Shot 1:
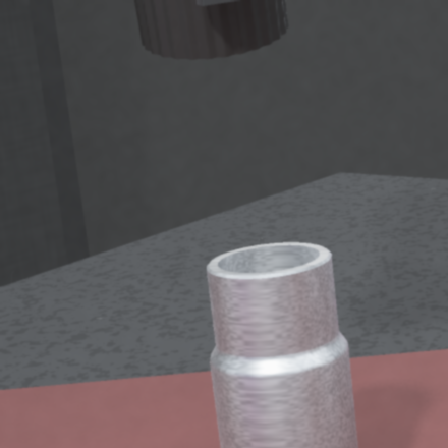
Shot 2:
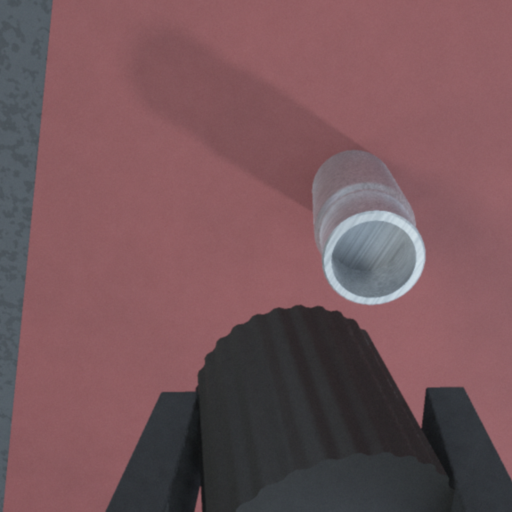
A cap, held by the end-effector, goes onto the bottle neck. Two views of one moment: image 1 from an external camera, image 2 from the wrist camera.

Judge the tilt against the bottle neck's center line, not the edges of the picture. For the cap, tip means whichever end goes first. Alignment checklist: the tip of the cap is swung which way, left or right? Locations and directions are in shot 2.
left

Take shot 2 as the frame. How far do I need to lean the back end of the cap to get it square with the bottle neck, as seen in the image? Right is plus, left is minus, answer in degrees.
-12°

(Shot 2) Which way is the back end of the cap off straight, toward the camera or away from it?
Away from the camera, by 6°.

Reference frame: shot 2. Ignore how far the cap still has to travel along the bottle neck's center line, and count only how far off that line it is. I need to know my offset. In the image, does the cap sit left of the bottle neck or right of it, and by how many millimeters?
Left of it, 21.5 mm
